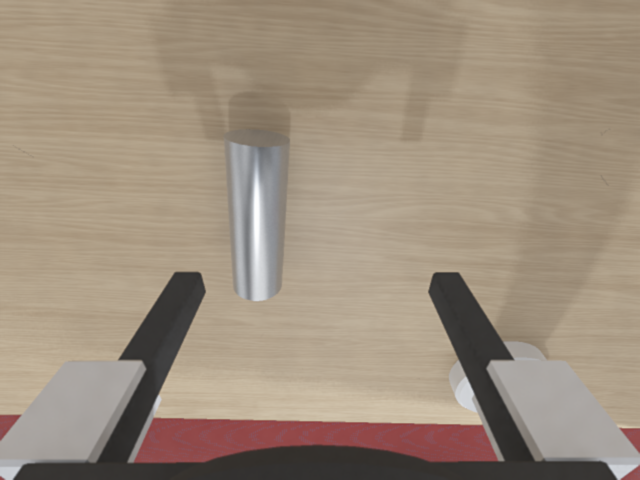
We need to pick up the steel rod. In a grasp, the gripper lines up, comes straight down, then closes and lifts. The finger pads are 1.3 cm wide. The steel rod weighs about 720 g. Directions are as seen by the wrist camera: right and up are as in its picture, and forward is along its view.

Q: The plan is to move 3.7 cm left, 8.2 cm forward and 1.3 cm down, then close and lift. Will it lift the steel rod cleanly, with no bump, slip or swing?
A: No.
